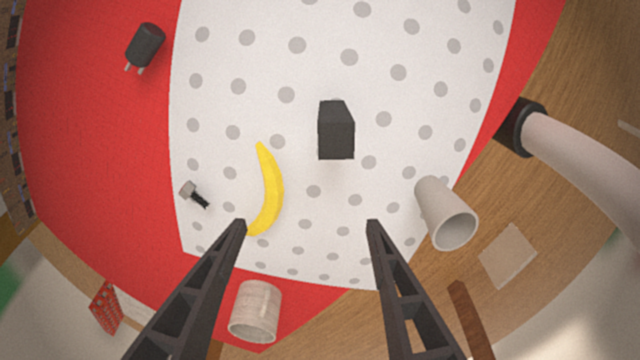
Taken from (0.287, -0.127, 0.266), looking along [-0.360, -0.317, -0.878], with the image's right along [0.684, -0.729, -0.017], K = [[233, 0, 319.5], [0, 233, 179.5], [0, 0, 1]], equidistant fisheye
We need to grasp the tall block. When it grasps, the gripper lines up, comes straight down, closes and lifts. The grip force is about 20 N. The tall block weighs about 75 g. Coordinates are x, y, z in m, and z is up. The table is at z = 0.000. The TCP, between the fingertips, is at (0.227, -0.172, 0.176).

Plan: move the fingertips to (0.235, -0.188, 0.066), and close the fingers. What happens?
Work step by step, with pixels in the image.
Open fingertips: (299, 152) and (365, 152)
Their height above the table: 0.066 m
Way in: clear.
Between the pads: nothing. They close 0.005 m to the side of it.
Answer: The fingers miss it, and close on air.

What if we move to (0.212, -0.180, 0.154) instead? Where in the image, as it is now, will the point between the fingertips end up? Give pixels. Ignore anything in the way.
(301, 222)

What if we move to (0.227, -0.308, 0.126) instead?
(415, 263)

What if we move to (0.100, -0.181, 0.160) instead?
(221, 293)

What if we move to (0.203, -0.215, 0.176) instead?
(332, 281)
